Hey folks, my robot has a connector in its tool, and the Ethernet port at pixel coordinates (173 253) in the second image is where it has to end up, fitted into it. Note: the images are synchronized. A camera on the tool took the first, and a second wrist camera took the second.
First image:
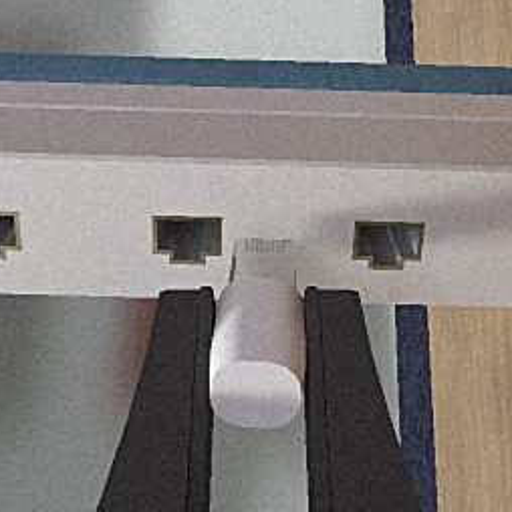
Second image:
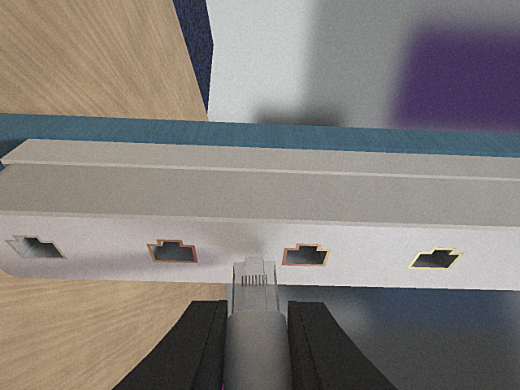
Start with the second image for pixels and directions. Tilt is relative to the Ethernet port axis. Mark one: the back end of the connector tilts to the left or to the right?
right
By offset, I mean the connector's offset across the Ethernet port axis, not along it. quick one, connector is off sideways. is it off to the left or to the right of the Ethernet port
to the right
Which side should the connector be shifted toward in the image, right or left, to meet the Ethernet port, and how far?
Left, 24.1 mm
